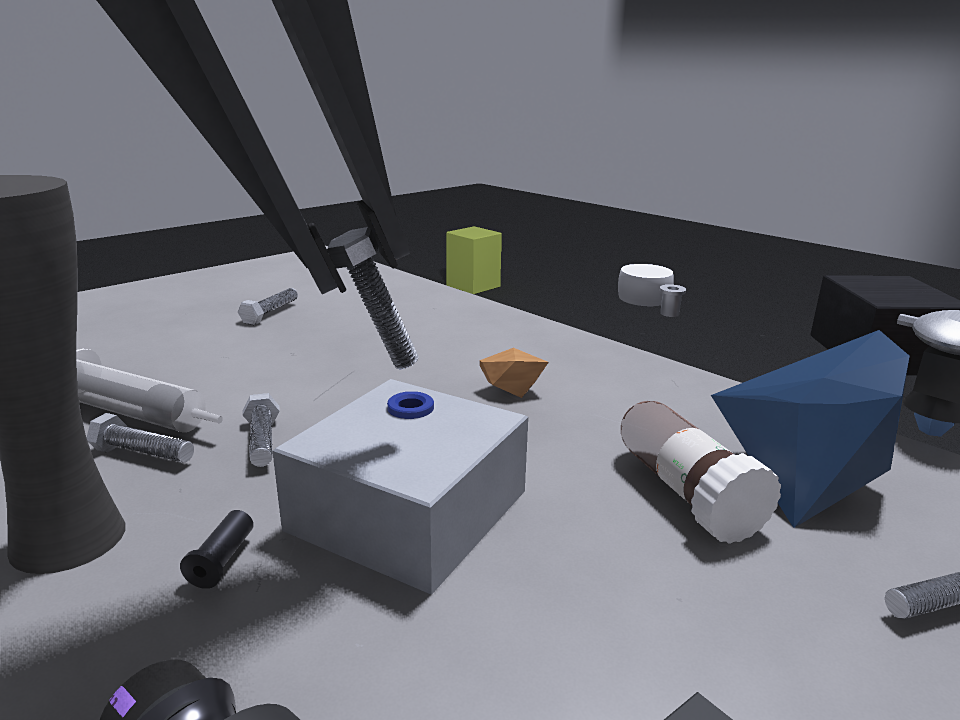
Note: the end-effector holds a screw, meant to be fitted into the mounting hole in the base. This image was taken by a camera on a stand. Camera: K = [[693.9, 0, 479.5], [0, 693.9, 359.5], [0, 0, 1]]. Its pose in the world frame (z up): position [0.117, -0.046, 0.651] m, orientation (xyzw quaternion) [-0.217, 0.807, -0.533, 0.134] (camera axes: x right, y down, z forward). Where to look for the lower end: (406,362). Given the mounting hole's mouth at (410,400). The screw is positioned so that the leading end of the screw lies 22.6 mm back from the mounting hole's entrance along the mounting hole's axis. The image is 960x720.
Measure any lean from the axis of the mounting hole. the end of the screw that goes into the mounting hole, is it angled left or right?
right

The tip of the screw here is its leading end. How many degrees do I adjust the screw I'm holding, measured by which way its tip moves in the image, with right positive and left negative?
-21°

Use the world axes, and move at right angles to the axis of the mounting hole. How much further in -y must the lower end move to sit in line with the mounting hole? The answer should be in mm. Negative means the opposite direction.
+16.2

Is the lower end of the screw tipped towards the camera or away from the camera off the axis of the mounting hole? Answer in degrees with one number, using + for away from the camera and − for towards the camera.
+4

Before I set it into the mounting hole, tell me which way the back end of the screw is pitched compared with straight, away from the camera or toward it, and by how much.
Toward the camera by 4°

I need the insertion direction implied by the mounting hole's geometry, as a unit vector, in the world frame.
[0.00, 0.00, -1.00]

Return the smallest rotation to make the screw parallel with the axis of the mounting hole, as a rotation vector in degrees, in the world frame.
[16, -15, 0]

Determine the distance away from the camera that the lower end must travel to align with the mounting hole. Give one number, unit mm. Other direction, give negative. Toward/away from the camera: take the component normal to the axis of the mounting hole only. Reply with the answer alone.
+19.4

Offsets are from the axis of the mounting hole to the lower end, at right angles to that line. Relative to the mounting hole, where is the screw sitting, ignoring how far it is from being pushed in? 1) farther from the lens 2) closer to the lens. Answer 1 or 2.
2

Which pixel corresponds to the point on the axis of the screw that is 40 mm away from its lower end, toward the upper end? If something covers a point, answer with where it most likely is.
(349,241)

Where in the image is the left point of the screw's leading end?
(395,366)

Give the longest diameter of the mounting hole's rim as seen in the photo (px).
25 px

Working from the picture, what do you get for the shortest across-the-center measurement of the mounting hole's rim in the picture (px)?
11 px

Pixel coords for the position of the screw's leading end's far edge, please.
(406,356)

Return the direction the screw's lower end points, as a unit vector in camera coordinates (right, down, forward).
[0.34, 0.82, 0.47]

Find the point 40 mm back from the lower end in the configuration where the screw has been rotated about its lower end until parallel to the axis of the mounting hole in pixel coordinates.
(403,228)

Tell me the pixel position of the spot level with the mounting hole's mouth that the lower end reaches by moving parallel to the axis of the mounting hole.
(408,429)
